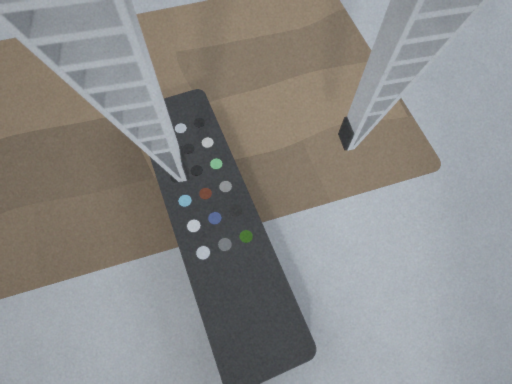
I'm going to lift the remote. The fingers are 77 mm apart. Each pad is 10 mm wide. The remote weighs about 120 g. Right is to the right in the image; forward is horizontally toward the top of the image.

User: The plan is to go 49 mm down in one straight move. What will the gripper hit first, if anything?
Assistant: The remote
